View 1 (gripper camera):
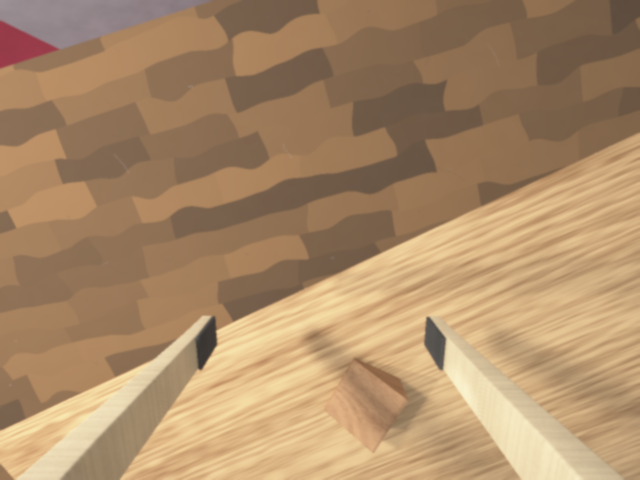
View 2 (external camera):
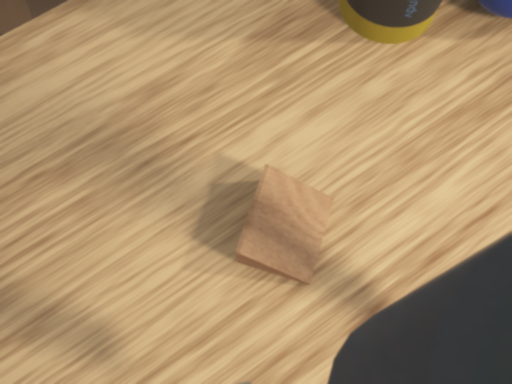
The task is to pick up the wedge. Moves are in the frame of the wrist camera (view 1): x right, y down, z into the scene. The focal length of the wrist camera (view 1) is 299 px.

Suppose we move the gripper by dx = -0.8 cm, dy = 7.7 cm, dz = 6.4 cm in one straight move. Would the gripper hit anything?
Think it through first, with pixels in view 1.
Path of the gripper's tip: (320, 330) to (309, 410)
Height above the table: 5.5 cm to 0.9 cm
After 7.5 cm, a finger hits the wedge at (399, 405).
Answer: Yes

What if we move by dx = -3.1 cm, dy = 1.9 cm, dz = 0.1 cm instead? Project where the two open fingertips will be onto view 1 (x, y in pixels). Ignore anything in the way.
(155, 368) and (361, 368)

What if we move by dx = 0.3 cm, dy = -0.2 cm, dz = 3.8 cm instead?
(242, 309) and (408, 309)
